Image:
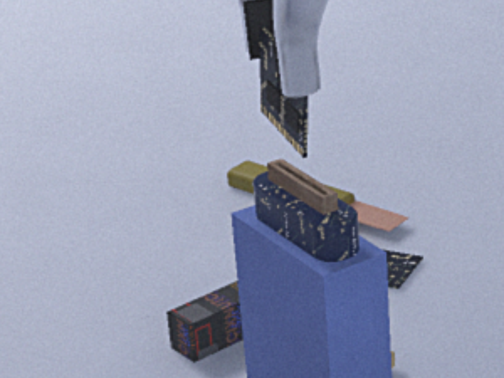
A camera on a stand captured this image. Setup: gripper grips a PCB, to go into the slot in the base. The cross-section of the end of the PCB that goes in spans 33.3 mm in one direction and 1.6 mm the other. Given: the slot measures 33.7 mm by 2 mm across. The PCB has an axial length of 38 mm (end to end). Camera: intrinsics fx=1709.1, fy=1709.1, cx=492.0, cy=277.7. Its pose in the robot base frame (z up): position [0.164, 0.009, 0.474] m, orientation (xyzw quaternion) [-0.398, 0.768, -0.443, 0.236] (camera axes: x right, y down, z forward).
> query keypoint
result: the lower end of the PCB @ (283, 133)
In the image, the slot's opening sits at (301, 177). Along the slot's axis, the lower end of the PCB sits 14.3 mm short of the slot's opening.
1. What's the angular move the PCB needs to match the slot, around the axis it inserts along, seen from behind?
4 degrees counterclockwise

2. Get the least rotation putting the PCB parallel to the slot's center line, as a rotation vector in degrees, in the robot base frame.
[2, 13, 0]

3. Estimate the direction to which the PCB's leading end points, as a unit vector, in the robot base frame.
[0.23, -0.04, -0.97]

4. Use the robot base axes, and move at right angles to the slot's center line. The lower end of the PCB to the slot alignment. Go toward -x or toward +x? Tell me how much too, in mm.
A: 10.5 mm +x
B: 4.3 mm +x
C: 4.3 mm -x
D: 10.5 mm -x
D

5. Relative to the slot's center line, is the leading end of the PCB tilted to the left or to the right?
left

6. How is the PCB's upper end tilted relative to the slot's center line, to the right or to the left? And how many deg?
right, 4 degrees

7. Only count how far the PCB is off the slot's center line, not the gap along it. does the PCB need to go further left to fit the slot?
no

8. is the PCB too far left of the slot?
yes

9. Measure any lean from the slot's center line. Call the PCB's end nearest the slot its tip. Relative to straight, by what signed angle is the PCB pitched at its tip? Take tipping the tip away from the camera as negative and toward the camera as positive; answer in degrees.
-13°

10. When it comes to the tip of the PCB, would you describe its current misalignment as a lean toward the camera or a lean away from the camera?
Away

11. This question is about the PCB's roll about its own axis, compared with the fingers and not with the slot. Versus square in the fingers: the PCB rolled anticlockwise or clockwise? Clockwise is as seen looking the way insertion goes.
anticlockwise

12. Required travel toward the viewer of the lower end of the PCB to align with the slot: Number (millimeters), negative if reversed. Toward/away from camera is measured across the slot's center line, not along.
9.0

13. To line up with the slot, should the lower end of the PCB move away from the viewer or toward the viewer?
toward
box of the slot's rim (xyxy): [275, 161, 328, 193]
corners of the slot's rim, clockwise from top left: (275, 163), (279, 161), (328, 192), (324, 193)
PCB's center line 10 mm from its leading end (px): (283, 112)
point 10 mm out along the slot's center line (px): (299, 153)
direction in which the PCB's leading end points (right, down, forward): [-0.09, 0.74, 0.67]
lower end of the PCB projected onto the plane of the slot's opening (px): (286, 168)
